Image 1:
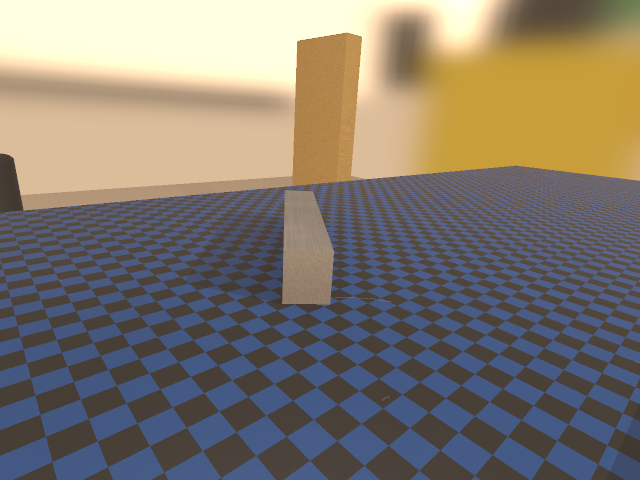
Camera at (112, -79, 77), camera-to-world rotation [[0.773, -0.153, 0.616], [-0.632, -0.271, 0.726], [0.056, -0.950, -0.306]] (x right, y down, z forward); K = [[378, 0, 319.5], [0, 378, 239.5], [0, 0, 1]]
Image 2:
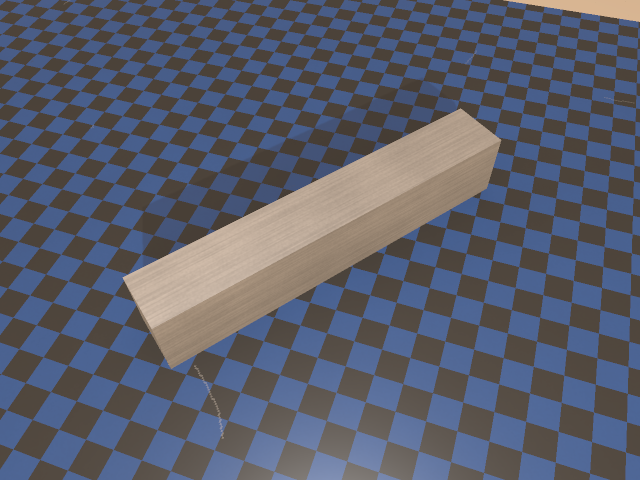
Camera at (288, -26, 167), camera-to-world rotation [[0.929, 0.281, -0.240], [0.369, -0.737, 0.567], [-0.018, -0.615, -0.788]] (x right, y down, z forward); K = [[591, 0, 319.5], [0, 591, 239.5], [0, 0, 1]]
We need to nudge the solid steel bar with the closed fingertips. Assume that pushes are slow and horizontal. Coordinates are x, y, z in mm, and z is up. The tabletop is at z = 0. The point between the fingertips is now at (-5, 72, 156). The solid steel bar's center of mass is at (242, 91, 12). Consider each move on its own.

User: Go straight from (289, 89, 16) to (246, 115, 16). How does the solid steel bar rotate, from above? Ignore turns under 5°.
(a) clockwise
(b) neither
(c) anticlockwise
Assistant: c

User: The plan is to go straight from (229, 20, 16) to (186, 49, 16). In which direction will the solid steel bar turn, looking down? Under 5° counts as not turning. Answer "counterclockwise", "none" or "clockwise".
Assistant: clockwise

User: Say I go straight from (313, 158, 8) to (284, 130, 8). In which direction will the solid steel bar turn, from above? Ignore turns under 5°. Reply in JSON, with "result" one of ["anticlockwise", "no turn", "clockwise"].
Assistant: {"result": "no turn"}

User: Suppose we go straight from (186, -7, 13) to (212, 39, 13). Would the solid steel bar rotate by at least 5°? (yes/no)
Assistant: no

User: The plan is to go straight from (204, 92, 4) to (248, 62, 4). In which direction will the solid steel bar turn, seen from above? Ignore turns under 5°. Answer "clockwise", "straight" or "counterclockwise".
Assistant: counterclockwise

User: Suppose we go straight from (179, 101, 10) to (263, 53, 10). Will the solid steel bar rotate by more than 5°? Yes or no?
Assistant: Yes

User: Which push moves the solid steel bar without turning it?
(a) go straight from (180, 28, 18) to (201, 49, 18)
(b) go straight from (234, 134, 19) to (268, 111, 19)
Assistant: (a)
